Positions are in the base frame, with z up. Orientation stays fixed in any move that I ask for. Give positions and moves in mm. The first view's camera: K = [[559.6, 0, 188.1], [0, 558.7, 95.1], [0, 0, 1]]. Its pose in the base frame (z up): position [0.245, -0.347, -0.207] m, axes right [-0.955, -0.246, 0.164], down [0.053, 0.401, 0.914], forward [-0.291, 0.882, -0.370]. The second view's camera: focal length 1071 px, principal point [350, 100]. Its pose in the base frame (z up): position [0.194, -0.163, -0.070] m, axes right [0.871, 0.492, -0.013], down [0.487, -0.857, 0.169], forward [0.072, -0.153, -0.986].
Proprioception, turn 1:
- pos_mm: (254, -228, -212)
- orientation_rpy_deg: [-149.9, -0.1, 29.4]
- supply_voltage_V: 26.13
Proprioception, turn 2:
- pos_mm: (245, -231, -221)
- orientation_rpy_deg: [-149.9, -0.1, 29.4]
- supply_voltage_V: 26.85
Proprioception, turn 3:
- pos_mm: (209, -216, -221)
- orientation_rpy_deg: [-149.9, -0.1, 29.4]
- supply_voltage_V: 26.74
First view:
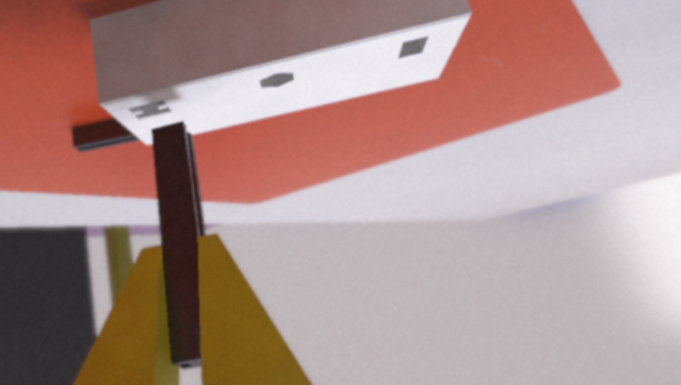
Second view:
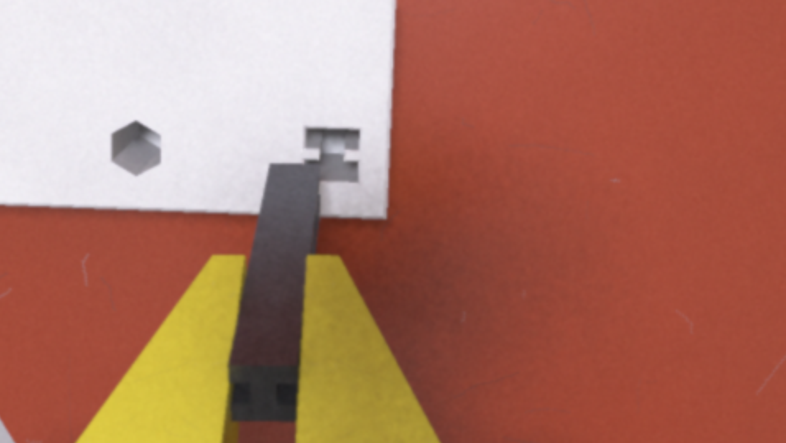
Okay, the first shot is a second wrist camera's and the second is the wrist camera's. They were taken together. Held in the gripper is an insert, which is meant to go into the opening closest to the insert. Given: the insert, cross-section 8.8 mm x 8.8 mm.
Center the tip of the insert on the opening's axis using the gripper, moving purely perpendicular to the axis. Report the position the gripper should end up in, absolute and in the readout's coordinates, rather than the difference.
(213, -210, -221)
